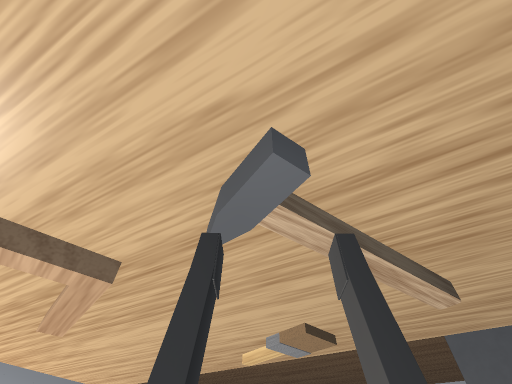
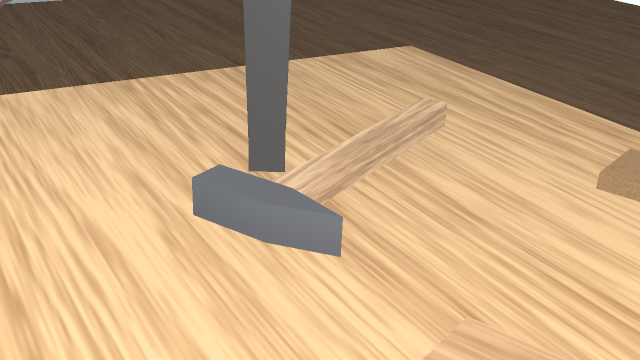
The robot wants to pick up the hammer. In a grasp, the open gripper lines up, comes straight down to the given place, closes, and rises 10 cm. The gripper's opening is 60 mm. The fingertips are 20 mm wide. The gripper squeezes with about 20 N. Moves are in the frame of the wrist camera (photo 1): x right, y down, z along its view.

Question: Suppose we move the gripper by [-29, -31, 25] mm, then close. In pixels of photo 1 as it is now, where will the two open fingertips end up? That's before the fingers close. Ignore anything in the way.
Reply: [183, 189] and [275, 189]

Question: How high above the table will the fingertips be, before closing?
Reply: 8 mm

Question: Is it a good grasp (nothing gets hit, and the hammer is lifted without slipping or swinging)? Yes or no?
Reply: No

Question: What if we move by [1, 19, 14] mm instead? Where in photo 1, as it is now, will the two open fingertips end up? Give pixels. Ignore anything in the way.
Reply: [227, 271] and [327, 271]

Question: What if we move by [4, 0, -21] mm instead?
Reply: [225, 252] and [352, 253]
